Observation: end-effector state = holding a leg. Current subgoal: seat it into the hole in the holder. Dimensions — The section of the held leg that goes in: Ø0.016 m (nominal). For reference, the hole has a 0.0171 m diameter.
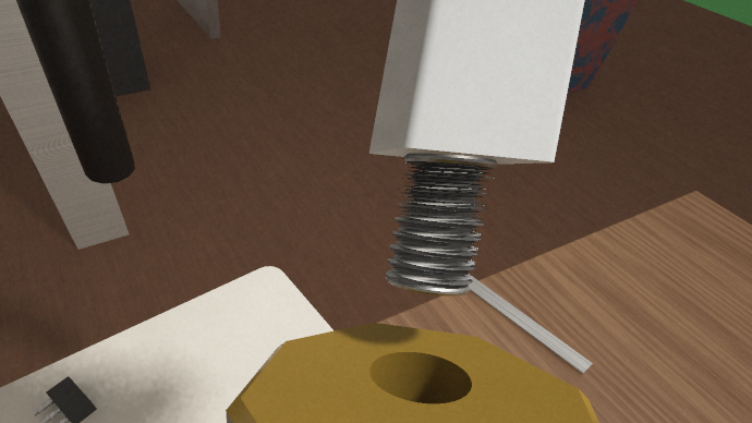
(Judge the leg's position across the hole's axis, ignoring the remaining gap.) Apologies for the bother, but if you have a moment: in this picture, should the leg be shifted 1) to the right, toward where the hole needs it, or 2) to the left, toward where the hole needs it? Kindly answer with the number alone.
1

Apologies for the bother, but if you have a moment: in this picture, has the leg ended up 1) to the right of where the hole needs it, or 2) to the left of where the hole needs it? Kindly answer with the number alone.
2

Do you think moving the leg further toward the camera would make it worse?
No

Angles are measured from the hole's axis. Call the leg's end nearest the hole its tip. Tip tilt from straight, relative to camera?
7° toward the camera.

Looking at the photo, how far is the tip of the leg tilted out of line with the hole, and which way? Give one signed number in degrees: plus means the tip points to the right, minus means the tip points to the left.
-3°

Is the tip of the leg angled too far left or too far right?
Too far left
